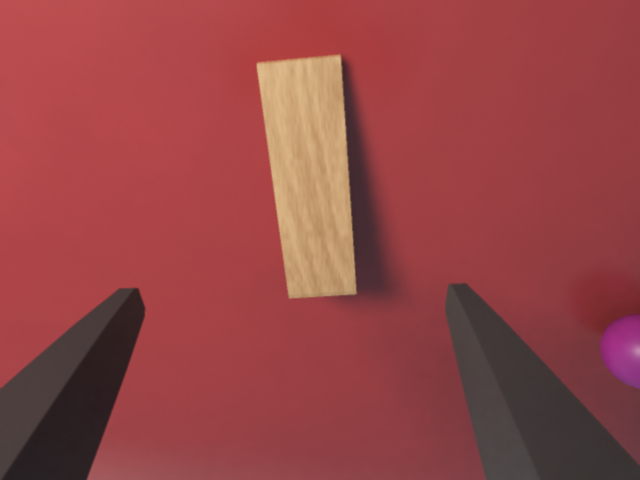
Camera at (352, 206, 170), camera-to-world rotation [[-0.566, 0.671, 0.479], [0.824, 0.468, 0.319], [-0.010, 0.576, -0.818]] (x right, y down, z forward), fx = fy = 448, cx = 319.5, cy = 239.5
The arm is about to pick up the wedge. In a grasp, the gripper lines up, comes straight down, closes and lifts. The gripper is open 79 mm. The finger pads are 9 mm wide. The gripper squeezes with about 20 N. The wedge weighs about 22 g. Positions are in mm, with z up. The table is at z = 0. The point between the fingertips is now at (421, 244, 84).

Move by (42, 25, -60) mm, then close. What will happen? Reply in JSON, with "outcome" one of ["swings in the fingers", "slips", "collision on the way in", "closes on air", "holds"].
{"outcome": "closes on air"}

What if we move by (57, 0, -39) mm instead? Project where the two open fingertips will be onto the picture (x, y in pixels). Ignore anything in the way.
(121, 317) and (322, 315)

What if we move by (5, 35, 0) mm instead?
(249, 359) and (524, 356)
